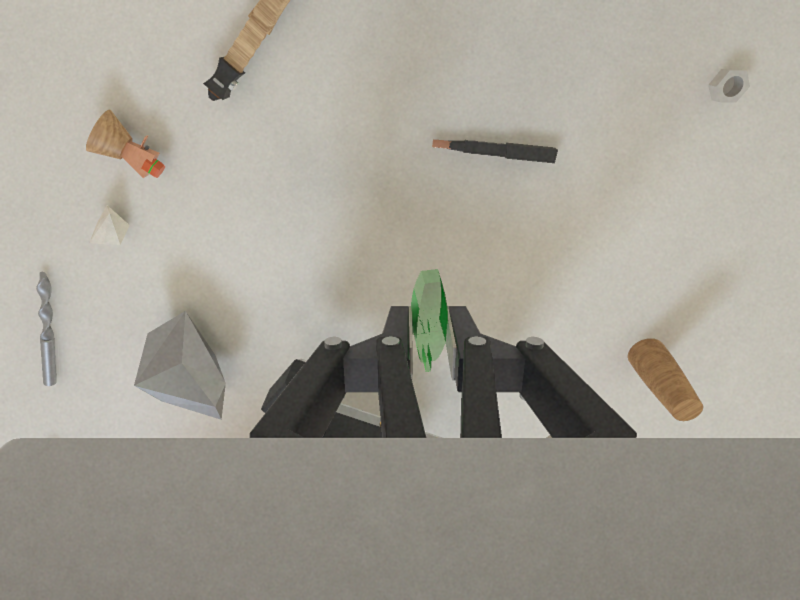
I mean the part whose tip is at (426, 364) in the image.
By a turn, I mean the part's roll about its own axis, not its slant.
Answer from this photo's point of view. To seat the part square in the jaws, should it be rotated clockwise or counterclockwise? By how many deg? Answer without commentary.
10° clockwise
